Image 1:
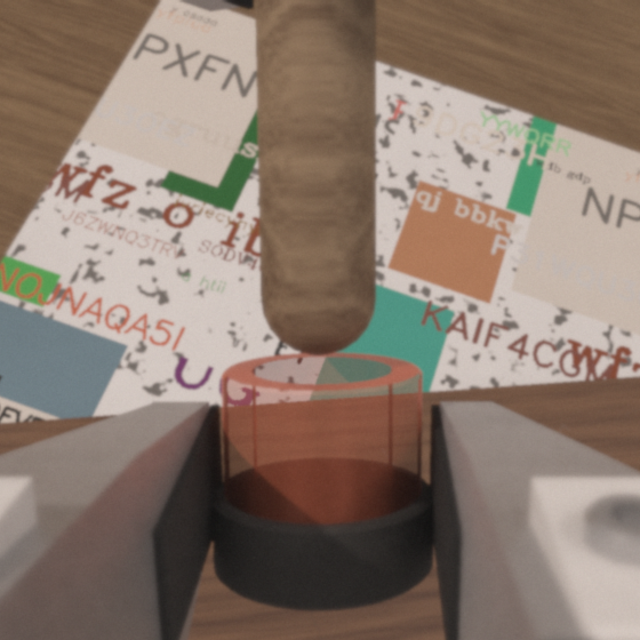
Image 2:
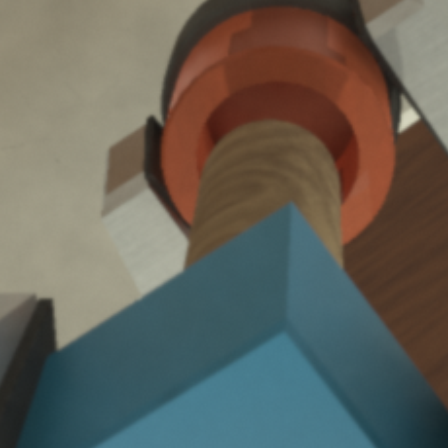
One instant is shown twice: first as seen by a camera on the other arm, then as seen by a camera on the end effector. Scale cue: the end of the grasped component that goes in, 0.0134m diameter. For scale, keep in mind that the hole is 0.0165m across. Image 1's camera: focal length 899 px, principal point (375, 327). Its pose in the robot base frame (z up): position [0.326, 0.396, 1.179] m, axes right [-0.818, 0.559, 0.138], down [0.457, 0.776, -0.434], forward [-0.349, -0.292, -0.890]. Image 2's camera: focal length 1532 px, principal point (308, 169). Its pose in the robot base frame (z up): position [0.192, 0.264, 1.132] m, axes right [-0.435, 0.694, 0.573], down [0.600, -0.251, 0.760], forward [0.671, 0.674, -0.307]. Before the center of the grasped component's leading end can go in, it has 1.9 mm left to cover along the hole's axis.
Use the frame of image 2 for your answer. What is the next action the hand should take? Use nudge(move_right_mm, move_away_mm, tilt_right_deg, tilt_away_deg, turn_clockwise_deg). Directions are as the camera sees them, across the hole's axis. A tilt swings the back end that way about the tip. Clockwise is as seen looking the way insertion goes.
nudge(0.6, 0.0, 0, 0, 0)
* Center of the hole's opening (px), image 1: (322, 369)
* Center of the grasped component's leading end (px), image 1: (319, 353)
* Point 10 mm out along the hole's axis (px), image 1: (321, 285)
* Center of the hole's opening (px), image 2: (277, 158)
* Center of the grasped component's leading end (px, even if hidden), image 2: (271, 164)
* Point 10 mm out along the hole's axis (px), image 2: (275, 197)
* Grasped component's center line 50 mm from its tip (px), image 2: (250, 429)
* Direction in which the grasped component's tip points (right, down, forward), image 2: [0.01, -0.37, 0.93]
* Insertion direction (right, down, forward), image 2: [0.01, -0.37, 0.93]
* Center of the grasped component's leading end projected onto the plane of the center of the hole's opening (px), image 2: (272, 158)
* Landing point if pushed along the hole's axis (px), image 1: (319, 368)
